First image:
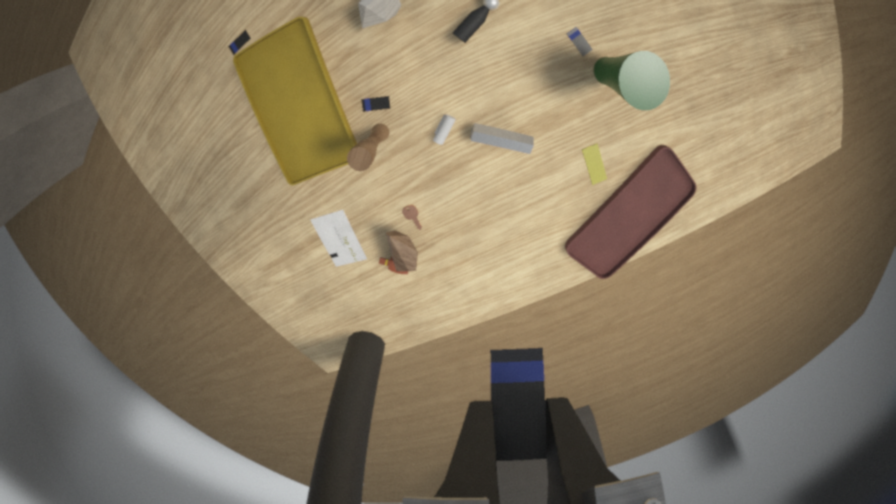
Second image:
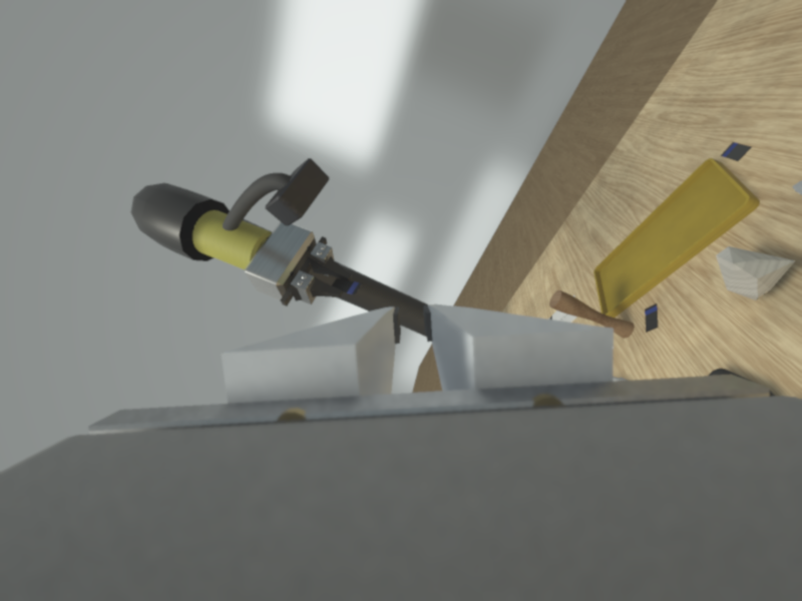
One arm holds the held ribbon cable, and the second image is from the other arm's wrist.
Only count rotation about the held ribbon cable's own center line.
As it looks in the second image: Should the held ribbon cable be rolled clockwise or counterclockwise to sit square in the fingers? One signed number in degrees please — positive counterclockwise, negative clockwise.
7
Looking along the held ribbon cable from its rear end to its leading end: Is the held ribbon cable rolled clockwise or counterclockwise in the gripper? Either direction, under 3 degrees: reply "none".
counterclockwise
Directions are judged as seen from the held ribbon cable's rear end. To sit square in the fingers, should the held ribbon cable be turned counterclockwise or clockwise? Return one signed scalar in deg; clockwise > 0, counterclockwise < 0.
7
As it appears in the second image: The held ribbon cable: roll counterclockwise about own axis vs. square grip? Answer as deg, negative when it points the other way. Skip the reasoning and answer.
-7
